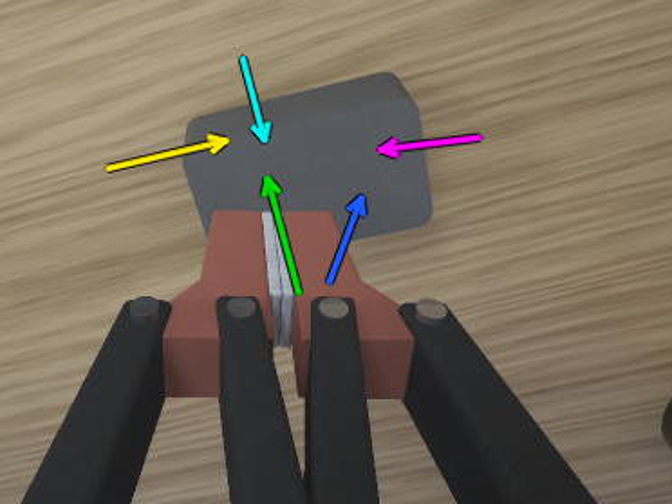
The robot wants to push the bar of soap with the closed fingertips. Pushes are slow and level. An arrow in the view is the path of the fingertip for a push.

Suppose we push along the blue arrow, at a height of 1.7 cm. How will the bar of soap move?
It slides, and turns counterclockwise by about 15° (seen from above).
